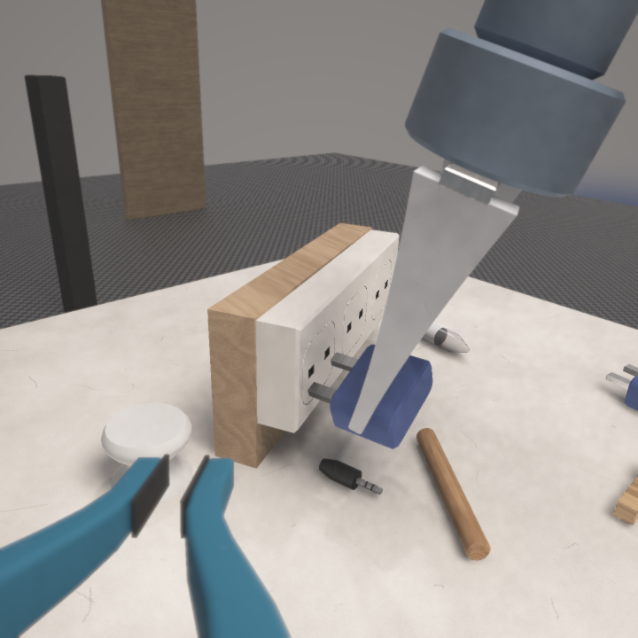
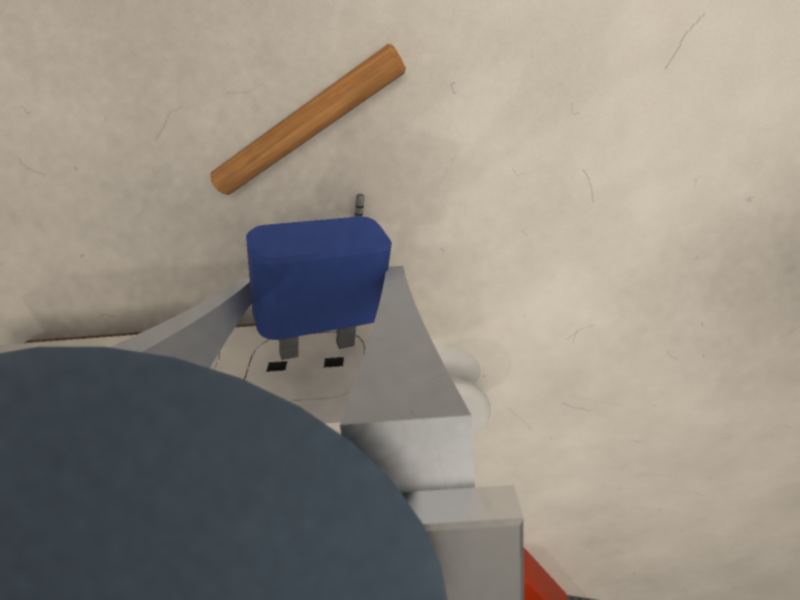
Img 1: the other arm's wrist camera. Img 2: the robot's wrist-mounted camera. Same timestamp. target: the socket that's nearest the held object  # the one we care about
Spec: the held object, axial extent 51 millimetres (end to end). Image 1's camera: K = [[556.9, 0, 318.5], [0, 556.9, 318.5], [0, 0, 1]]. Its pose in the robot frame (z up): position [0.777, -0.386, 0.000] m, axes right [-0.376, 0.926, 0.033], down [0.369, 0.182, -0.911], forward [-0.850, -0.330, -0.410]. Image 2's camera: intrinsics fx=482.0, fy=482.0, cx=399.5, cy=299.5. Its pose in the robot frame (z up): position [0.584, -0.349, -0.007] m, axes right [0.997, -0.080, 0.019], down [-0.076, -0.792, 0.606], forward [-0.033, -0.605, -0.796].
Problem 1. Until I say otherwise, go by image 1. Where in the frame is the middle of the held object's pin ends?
(322, 373)

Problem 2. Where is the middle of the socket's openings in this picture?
(319, 361)

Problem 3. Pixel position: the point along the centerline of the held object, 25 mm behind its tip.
(365, 387)

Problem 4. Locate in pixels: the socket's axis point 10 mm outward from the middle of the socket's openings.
(337, 365)

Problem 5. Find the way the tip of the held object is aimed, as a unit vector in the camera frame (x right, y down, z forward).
[-0.83, -0.24, 0.50]

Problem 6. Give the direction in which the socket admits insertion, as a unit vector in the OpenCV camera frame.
[-0.93, -0.18, 0.33]

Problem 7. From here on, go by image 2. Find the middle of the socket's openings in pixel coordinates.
(305, 364)

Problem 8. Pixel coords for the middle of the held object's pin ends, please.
(317, 350)

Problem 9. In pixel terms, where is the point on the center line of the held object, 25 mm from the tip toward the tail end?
(319, 299)

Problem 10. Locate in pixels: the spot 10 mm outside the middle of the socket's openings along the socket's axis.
(300, 345)

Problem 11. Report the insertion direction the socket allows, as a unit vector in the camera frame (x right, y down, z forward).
[0.08, 0.79, 0.60]

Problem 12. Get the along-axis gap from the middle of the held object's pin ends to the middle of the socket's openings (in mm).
4 mm

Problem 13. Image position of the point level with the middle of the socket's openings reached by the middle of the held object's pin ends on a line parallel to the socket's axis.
(319, 357)

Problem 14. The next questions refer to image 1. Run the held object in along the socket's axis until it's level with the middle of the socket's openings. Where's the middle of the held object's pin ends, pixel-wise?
(315, 371)

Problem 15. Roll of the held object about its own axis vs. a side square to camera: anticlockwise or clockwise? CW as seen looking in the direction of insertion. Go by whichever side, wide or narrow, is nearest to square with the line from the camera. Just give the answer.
clockwise

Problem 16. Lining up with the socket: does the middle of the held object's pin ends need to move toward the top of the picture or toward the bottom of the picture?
up

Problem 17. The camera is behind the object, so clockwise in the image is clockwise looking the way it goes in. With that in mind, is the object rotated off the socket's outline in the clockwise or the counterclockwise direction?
It's rotated off in the counterclockwise direction.

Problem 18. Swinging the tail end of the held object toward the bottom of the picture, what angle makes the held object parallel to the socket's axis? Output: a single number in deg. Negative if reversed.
-5

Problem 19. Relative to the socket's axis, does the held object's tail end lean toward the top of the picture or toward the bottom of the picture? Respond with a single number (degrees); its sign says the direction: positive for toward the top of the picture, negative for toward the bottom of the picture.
-5

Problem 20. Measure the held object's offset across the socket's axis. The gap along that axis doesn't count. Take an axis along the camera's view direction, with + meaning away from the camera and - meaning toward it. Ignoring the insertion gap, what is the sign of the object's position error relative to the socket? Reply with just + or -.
-

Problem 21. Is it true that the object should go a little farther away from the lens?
Yes

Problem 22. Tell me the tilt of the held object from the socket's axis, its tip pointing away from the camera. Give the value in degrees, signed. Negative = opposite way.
+11

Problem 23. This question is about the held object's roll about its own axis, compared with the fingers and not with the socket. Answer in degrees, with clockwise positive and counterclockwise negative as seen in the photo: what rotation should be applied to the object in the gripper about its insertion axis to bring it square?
+22°

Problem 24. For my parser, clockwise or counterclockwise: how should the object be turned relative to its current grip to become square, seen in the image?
clockwise
